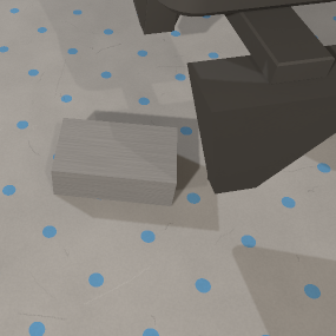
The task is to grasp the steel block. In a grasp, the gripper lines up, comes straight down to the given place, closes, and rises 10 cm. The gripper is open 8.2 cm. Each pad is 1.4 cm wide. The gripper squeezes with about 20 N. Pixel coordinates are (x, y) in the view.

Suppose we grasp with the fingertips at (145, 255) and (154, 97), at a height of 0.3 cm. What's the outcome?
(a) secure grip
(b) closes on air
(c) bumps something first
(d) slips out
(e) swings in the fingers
a
